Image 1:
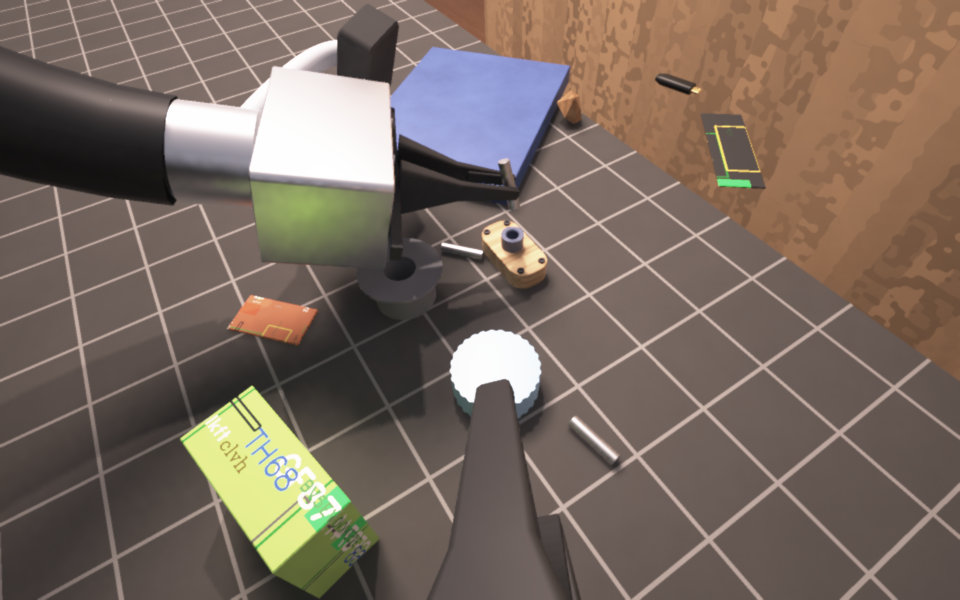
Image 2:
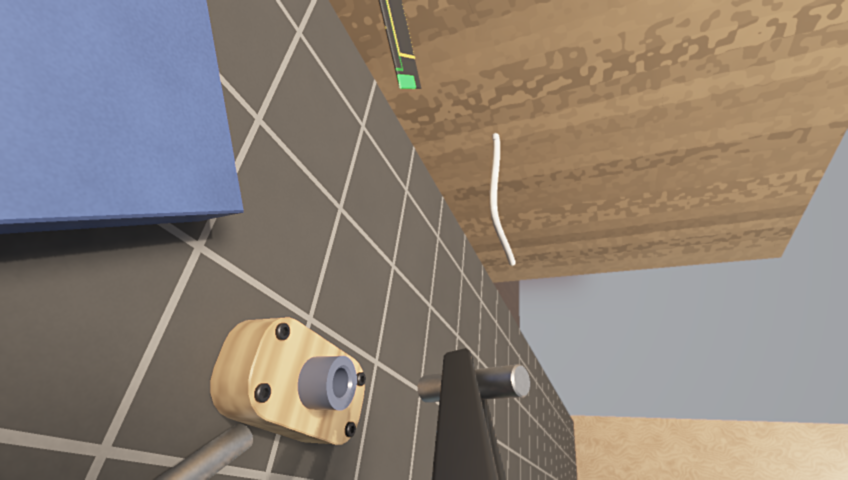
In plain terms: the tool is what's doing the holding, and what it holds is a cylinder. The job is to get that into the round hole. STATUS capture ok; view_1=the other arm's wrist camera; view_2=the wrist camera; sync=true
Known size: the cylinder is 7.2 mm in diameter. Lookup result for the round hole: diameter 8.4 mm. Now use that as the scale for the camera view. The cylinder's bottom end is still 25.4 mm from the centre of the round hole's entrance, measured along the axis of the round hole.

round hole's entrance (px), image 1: (512, 234)

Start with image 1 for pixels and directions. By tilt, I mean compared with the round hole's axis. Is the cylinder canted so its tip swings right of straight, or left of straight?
Right
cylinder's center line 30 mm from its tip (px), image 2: (519, 380)
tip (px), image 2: (425, 388)
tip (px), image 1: (514, 207)
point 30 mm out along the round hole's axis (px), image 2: (438, 383)

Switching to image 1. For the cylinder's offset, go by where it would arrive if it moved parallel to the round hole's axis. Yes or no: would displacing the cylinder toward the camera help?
No

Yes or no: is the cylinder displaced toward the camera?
Yes
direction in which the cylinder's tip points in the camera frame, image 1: [0.25, 0.80, 0.55]
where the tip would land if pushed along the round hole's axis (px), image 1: (514, 237)

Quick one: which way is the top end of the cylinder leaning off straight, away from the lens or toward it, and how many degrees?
Away from the lens, 17°

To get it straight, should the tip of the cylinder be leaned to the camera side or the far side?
Lean it 17° to the far side.
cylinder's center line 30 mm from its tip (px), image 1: (503, 161)
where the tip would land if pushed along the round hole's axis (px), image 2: (347, 387)
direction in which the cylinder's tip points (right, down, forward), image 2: [-0.71, 0.28, 0.64]
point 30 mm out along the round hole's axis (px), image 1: (513, 199)
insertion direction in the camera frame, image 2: [-0.92, 0.12, 0.38]
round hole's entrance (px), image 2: (342, 382)
